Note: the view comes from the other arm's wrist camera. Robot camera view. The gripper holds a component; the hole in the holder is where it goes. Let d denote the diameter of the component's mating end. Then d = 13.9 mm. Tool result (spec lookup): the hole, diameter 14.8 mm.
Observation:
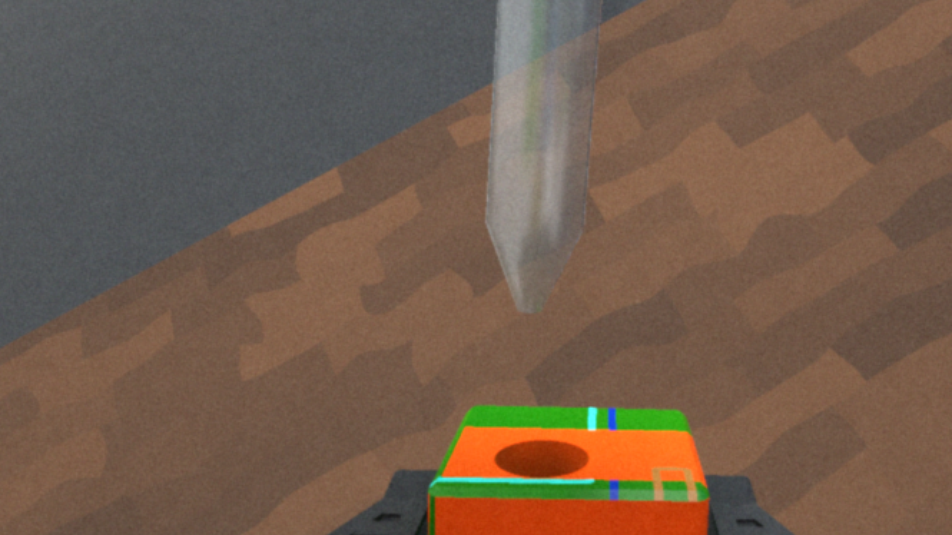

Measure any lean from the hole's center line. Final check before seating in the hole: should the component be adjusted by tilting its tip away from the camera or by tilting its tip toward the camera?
It should be adjusted by tilting its tip 2.9° toward the camera.

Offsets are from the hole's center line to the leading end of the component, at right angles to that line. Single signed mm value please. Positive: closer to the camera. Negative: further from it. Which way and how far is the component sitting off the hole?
5.4

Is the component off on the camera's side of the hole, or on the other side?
the camera's side

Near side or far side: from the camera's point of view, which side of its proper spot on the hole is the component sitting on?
Near side

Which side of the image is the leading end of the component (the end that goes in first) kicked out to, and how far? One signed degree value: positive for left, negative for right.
2.5°

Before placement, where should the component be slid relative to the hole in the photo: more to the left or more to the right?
It should be slid more to the right.

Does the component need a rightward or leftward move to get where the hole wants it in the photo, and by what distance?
Rightward, 2.4 mm
